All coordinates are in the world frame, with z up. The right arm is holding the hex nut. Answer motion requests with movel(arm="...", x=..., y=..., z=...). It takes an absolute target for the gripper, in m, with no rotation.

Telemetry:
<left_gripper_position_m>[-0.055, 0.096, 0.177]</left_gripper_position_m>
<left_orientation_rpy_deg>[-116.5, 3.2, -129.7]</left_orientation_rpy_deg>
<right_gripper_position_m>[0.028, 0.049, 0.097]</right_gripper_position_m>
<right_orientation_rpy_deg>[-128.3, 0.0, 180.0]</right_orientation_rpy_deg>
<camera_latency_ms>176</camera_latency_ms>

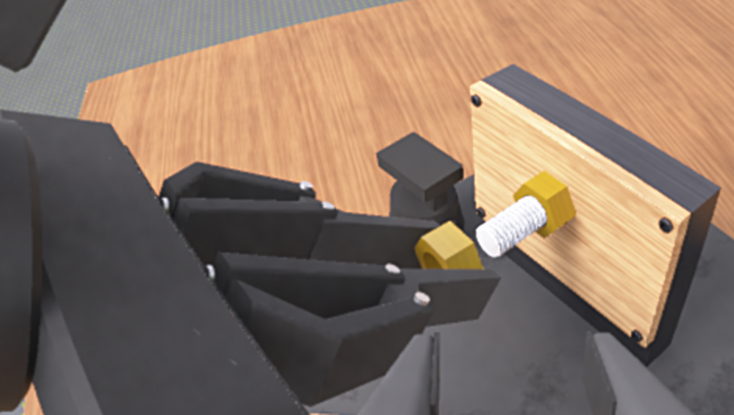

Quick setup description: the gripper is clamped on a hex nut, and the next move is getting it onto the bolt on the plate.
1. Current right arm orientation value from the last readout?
[-128.3, 0.0, 180.0]
